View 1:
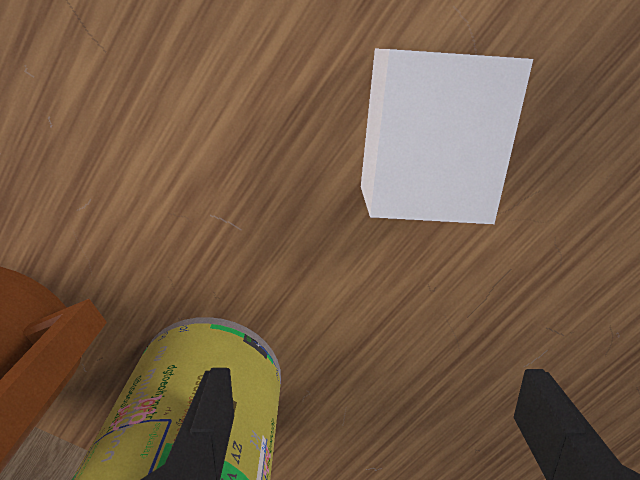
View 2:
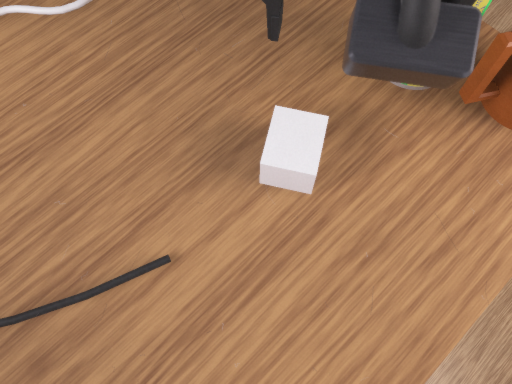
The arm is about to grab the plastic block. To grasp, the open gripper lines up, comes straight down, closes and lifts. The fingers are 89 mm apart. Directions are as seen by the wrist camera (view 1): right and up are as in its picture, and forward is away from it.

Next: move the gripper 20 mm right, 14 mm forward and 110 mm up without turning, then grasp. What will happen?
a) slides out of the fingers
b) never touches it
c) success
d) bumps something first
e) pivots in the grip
c
